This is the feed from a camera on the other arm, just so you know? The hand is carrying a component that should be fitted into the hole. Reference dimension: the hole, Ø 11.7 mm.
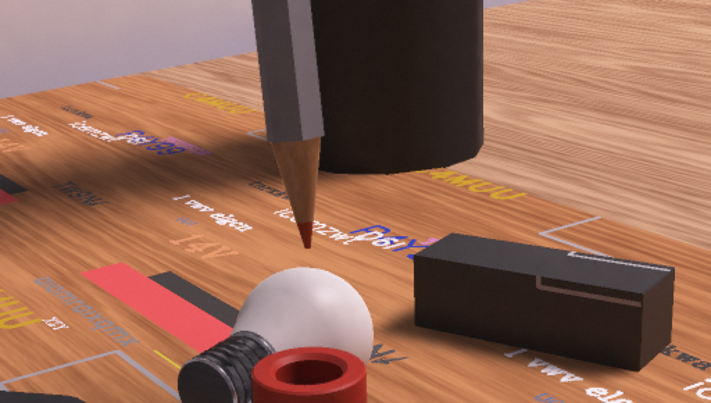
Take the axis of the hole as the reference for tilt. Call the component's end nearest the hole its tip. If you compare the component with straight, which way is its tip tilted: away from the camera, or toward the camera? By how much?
Toward the camera, 8.3 degrees
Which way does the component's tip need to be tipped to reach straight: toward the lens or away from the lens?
Away from the lens, by 8.3°.
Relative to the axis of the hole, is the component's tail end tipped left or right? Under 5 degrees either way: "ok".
ok
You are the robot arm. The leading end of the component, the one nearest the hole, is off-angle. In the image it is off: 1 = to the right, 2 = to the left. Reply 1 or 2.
1
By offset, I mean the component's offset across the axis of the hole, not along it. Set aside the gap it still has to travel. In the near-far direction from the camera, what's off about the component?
It's too far from the camera.
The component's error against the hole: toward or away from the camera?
Away
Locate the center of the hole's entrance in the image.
(308, 368)
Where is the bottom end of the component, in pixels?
(307, 248)
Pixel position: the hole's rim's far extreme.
(307, 354)
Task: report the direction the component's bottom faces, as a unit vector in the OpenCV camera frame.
[0.13, 0.97, 0.22]
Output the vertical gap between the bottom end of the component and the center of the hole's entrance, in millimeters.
13 mm
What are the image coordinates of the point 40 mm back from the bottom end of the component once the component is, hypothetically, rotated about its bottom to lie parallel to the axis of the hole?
(297, 34)
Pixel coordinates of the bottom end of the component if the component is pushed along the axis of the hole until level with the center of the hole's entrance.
(311, 311)
